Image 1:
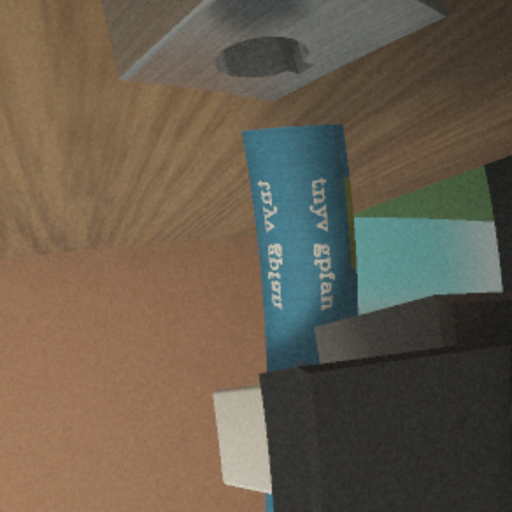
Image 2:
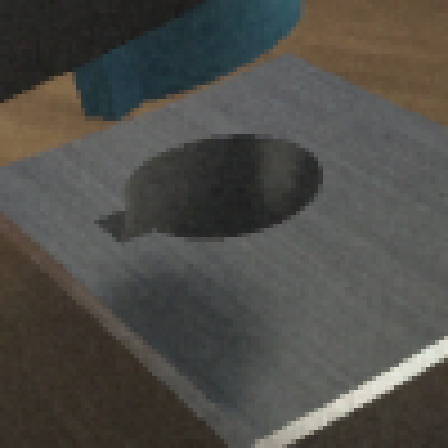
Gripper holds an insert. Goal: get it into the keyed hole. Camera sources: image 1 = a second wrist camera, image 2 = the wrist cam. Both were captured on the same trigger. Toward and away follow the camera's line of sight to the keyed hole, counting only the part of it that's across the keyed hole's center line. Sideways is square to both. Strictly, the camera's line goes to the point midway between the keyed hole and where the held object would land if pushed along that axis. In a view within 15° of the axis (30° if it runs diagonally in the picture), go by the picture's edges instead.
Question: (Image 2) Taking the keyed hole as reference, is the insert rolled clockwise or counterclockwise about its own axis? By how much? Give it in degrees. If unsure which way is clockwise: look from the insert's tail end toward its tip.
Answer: 8° counterclockwise
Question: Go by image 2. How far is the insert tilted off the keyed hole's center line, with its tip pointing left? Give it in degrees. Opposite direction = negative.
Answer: -16
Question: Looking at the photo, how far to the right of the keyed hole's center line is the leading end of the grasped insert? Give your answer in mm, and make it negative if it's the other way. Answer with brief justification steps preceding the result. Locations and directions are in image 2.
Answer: Tip at (204, 49), keyed hole at (222, 184)
Gap along the axis ≈ 13.4 mm
Pushed straight in, it lands at (198, 194)
Its miss has a component of 23.8 px left
Scale that way ≈ 11.22 px/mm
Offset = 23.8 / 11.22 = 2.1 mm
So: -2.1
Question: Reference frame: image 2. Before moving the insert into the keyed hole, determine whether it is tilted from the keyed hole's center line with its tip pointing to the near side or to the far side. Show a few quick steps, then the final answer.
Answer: If it were straight, the insert would be seen about 66° from end-on
It's seen about 73° from end-on
Its tail end leans 73 - 66 = 7° to the far side, so its tip points to the near side
So: near side
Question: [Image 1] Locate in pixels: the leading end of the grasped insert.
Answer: (288, 127)
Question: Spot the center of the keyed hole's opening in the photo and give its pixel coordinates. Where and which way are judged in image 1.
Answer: (261, 58)
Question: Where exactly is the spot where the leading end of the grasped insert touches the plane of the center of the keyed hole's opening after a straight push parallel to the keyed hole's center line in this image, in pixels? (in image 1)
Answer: (271, 60)
